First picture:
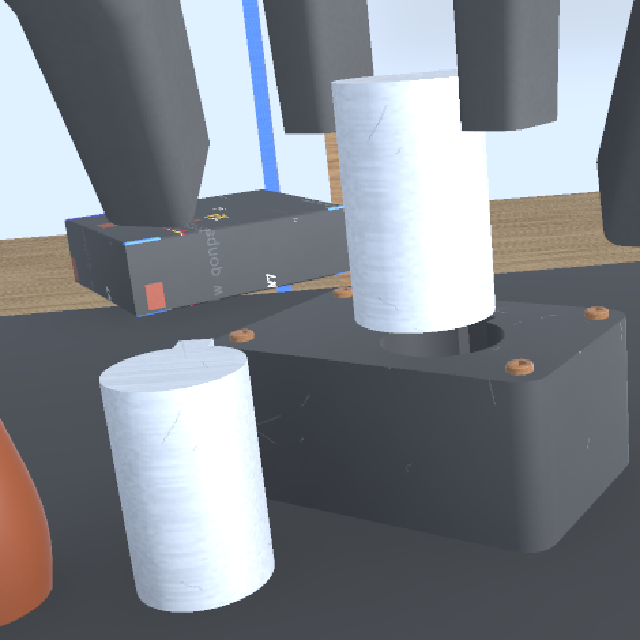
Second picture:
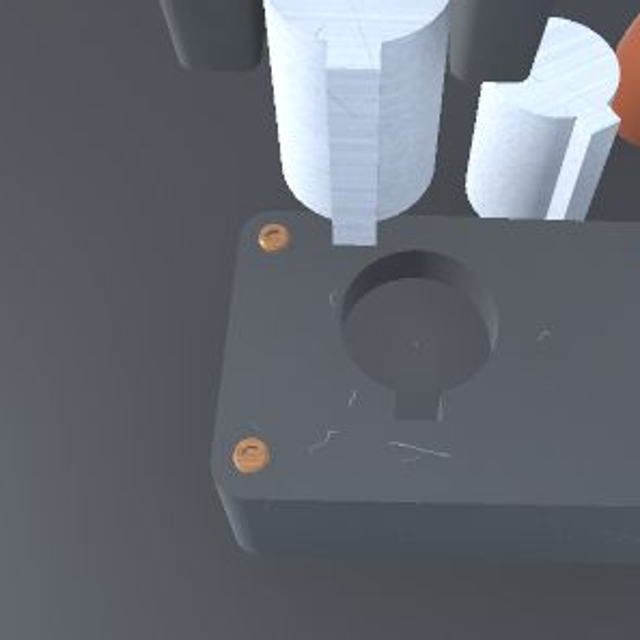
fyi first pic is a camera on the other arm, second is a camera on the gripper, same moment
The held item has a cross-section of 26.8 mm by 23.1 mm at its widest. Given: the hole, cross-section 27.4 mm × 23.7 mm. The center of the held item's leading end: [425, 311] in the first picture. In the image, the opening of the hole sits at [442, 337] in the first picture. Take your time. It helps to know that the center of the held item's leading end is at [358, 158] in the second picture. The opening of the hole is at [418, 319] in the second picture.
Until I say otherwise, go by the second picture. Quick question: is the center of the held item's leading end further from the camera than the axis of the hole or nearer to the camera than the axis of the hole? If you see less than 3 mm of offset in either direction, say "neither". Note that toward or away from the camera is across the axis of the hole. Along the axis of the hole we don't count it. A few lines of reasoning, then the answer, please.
The second picture: bottom at [358, 158], hole at [418, 319]
The first picture: bottom at [425, 311], hole at [442, 337]
Let g be the gap along the axis, d the offset away from the second picture's camera, and s the offset to the right in the second picture
s ≈ -10.4 mm
In the second picture it looks 22.6 mm out along the axis: 0.45 g + 0.89 d + 0.07 s = 22.6
In the first picture it looks 4.4 mm out along the axis: 0.96 g - 0.24 d + 0.16 s = 4.4
Solving: g = 11.4 mm, d = 20.4 mm
=> Further
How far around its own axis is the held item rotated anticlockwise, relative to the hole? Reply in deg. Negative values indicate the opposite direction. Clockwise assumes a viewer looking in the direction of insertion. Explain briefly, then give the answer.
Across its bottom, its midline runs from [283, 156] to [434, 161]
Matched to the hole, that would run from [283, 156] to [434, 161]
So it's rolled about 0°
=> 0
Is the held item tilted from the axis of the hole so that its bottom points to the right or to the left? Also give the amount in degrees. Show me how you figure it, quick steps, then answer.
Bottom at [358, 158]
30 mm back along its center line: [358, 18]
If it were straight, that would be at [359, 19]
The difference has a component of 1.4 px to the left
At about 7.94 px/mm, that's 1.4 / 7.94 = 0.2 mm
Its rear end leans asin(0.2 / 30) = 0° that way
=> 0 degrees
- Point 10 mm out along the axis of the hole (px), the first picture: [438, 286]
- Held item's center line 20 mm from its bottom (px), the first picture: [415, 190]
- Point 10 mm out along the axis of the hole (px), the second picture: [422, 287]
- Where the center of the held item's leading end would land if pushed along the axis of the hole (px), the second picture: [358, 200]
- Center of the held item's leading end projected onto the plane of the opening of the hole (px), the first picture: [430, 377]
